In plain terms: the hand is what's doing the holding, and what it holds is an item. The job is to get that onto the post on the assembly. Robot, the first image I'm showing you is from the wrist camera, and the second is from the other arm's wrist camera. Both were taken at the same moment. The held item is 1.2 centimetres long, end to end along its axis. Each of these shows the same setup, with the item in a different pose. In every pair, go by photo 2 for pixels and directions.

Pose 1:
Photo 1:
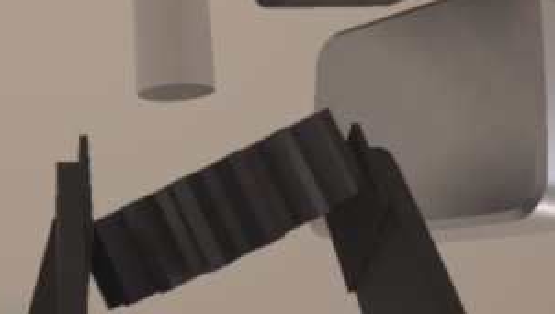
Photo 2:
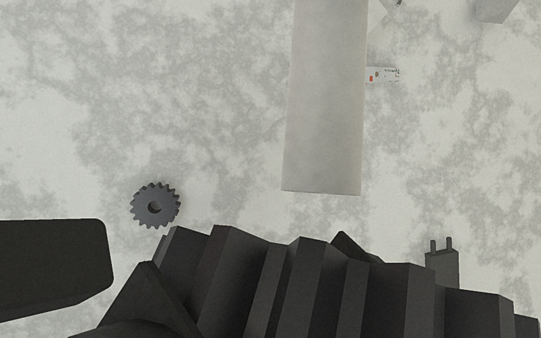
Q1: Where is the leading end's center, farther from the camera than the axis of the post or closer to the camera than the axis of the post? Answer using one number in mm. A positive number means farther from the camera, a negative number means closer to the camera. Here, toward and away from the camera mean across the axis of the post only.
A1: -5.1

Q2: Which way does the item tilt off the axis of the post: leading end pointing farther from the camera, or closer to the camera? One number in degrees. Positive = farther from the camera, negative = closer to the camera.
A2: 22

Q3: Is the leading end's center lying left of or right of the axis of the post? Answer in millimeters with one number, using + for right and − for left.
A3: 2.1
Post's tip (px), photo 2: [320, 193]
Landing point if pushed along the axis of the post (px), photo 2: [336, 193]
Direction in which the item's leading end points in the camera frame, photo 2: [0.23, -0.84, 0.48]

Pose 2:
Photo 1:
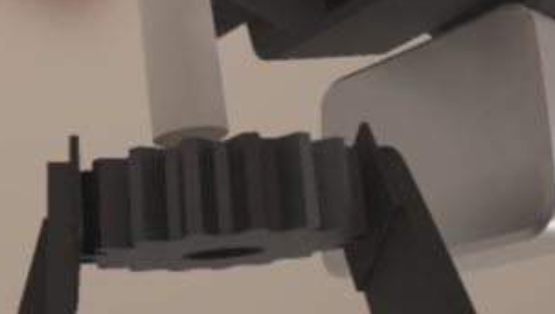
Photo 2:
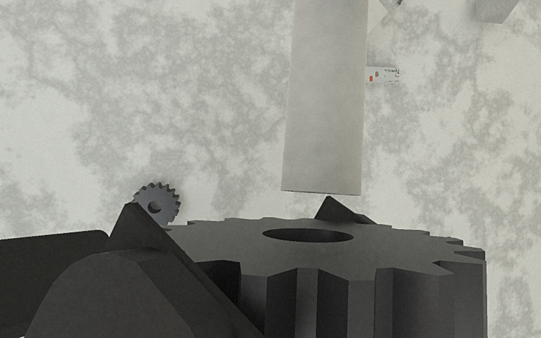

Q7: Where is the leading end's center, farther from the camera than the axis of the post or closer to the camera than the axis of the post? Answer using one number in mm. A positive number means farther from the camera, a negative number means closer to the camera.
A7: -3.0

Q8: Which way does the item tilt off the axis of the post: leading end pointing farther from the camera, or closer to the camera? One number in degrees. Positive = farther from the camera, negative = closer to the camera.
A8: -3

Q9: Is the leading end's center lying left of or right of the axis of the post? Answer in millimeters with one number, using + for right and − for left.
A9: -1.4
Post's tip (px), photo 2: [320, 193]
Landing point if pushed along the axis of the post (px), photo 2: [310, 191]
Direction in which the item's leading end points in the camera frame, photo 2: [0.04, -0.99, 0.10]
